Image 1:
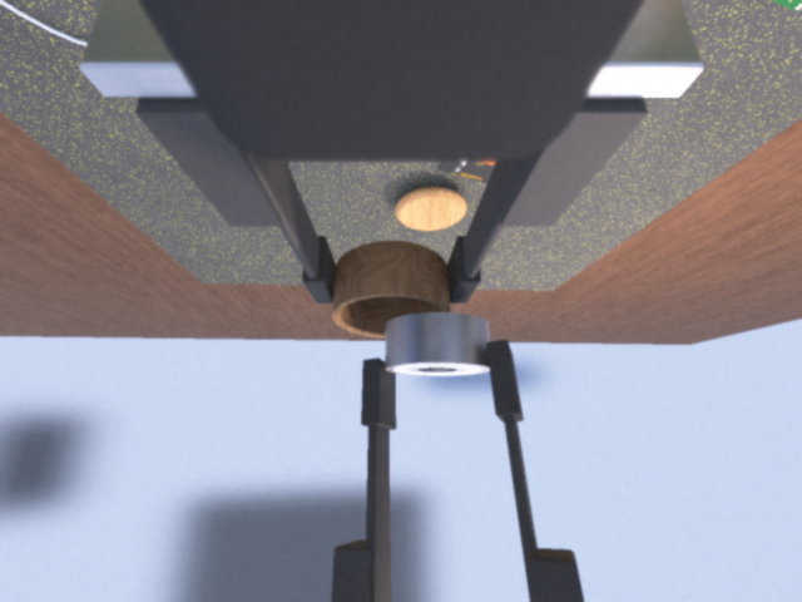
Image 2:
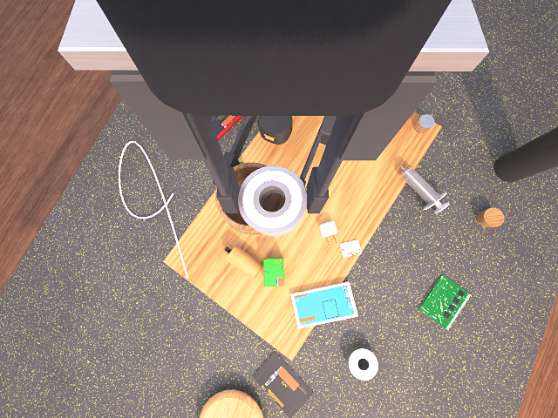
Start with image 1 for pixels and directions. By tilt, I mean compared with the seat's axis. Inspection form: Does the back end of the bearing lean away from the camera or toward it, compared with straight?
The back end leans 7° away from the camera.
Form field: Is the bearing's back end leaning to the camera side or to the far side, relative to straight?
The back end leans 7° to the far side.
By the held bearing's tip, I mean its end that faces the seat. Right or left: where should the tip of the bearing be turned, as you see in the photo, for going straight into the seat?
left
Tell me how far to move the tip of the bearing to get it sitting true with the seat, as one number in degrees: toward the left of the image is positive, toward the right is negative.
2°
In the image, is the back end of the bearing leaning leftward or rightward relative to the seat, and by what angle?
Leftward, 2°
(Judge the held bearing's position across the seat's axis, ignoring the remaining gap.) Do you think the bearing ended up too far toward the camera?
No
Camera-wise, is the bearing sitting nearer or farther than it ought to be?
farther
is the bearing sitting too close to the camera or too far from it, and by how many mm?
too far from the camera, 2.5 mm
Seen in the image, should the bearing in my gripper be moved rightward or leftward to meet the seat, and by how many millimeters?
Leftward, 19.8 mm
